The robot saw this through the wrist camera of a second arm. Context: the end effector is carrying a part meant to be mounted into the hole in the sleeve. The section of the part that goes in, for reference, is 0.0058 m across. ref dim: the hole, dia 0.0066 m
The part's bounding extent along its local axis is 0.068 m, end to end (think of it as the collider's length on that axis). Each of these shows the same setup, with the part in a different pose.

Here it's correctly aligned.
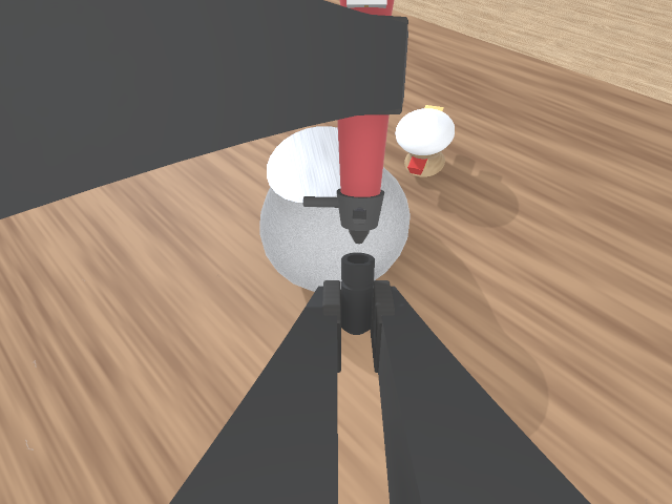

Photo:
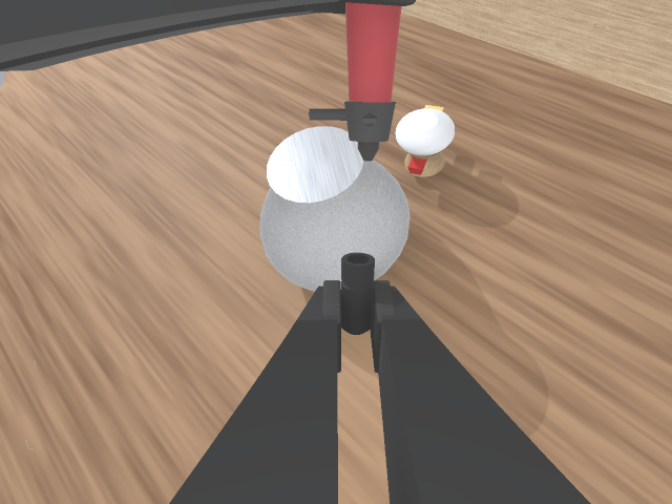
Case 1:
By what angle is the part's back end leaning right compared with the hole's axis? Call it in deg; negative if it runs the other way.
-0.2
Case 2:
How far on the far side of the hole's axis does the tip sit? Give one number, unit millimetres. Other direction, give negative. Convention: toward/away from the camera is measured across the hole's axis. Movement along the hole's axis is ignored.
2
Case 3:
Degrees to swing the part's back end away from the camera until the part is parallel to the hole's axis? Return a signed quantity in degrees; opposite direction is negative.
-2.0
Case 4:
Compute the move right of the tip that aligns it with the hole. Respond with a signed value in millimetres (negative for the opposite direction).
-2
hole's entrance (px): [358, 259]
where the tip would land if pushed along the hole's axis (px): [364, 256]
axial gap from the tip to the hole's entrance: 28 mm

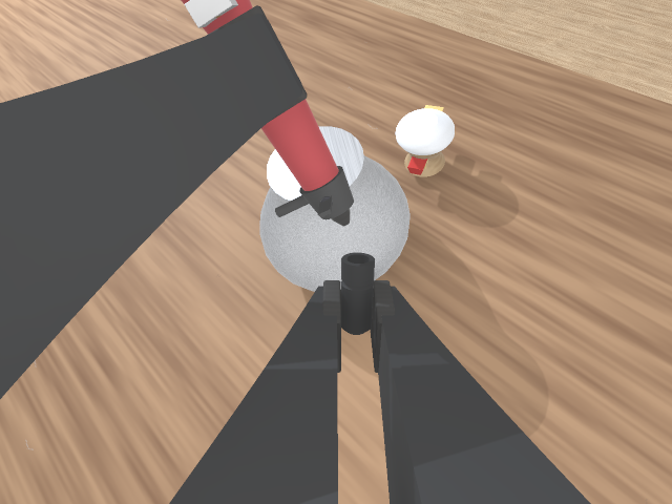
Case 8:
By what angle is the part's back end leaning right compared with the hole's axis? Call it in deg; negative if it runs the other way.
-27.8
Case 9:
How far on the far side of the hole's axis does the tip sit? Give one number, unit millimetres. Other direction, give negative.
1
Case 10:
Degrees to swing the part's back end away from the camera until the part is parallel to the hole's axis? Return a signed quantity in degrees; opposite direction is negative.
9.1
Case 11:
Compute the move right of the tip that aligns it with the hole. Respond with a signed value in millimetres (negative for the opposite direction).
4
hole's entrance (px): [358, 259]
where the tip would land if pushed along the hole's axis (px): [345, 257]
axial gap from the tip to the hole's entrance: 11 mm

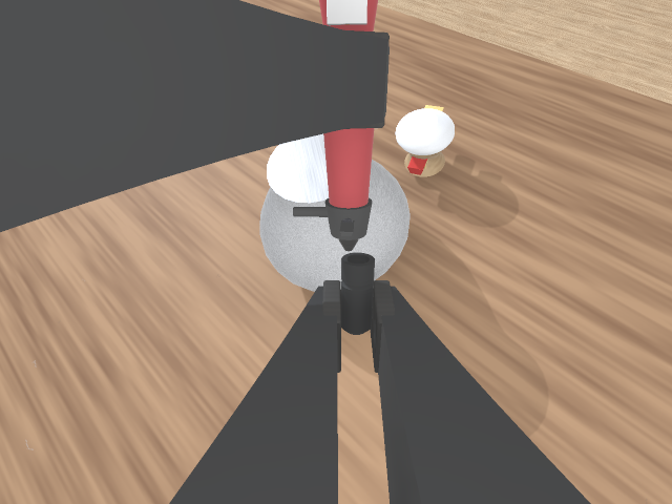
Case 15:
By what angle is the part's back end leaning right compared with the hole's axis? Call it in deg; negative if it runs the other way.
-1.2
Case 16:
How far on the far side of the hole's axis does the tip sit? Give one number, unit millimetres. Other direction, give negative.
2
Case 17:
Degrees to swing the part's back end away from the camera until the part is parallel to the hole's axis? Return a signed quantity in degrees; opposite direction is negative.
3.2
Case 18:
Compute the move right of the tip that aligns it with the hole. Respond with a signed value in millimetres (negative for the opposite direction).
3
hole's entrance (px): [358, 259]
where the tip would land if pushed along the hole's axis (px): [348, 256]
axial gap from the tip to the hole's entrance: 2 mm

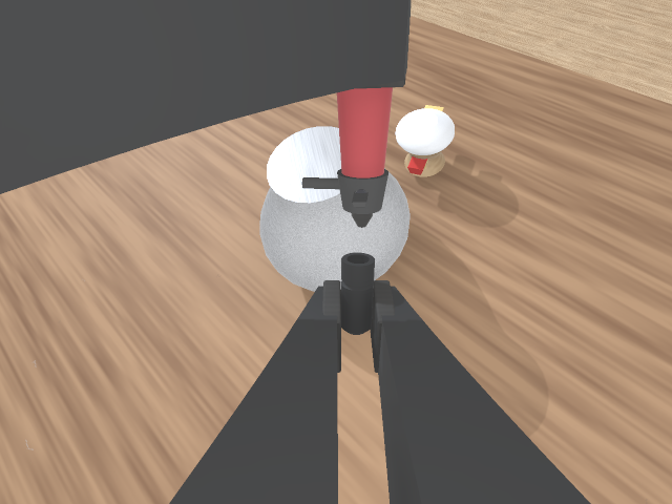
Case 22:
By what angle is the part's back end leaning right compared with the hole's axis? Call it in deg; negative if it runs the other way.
-0.9
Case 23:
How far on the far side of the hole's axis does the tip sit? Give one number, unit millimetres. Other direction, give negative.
-4
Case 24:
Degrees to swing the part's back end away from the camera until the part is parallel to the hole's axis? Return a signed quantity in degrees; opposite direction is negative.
3.2
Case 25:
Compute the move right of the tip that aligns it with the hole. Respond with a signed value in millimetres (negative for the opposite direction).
-1
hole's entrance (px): [358, 259]
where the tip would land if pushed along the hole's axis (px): [360, 264]
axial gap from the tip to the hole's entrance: 12 mm

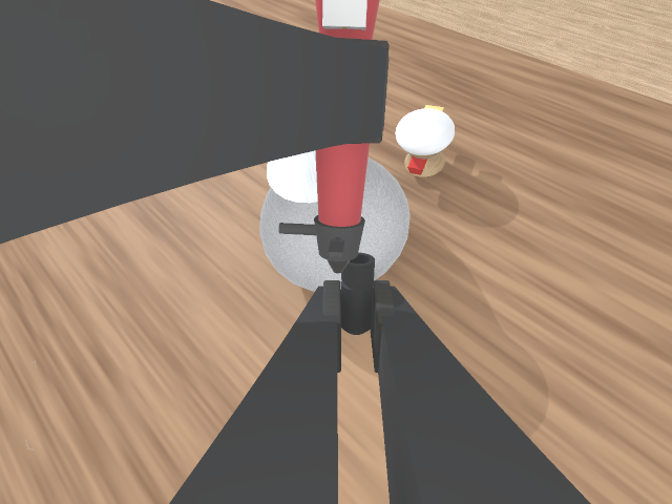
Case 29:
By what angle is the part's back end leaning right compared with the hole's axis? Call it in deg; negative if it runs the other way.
1.2
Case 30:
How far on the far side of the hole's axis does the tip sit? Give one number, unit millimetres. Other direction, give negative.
-9
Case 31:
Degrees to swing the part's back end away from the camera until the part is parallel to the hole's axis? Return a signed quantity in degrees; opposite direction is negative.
0.1
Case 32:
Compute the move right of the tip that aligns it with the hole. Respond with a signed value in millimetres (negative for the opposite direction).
6
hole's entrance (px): [358, 259]
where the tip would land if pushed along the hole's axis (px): [337, 272]
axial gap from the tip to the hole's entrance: 0 mm

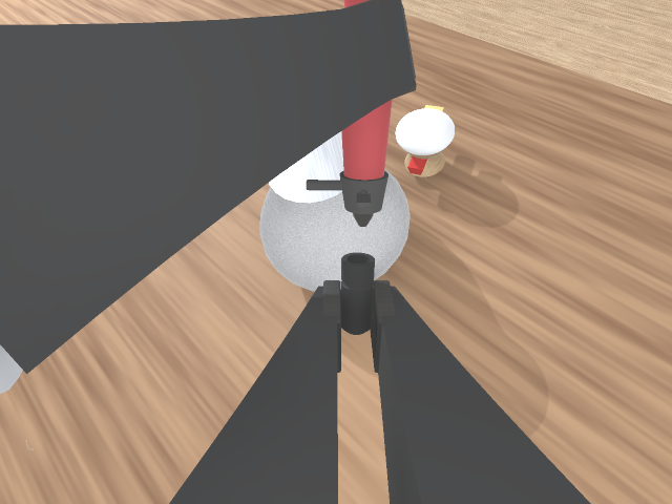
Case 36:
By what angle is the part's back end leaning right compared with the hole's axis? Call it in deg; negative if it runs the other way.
-0.7
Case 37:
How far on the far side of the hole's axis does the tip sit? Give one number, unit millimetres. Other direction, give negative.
1
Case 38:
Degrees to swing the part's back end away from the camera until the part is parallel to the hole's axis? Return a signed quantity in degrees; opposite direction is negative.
3.1
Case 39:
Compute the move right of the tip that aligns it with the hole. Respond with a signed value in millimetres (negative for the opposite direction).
-1
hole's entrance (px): [358, 259]
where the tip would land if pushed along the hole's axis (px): [361, 257]
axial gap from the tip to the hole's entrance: 10 mm

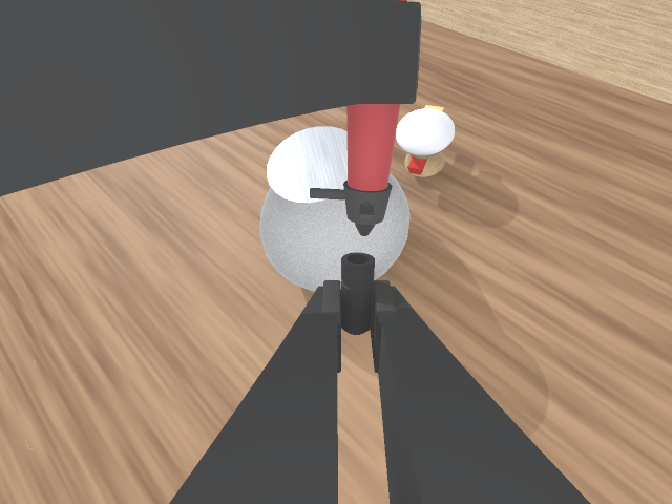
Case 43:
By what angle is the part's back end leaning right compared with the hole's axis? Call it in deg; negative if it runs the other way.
1.6
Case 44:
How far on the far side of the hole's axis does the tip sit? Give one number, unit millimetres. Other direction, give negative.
1
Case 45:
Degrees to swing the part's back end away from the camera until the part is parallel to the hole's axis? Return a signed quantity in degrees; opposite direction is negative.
4.1
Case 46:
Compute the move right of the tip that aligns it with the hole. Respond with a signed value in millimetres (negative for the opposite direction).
-1
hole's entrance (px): [358, 259]
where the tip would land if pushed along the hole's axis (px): [363, 257]
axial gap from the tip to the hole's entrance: 7 mm
